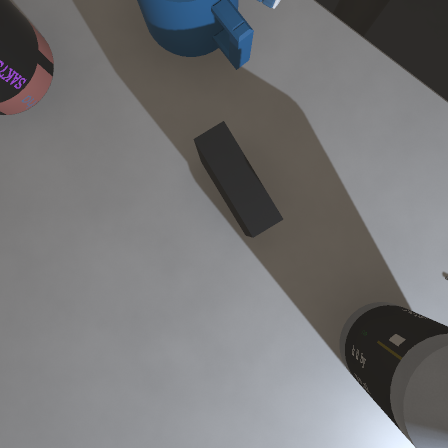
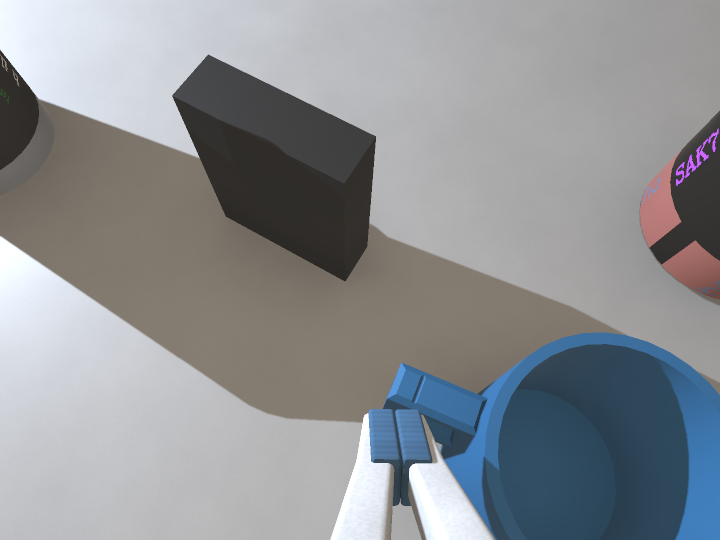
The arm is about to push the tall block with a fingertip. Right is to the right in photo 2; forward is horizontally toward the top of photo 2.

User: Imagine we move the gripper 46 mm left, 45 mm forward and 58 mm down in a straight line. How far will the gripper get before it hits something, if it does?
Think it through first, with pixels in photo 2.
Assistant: Path of the gripper's tip: (393, 430) to (260, 325)
Height above the table: 85 mm to 27 mm
Nothing is in the way.
Answer: All the way
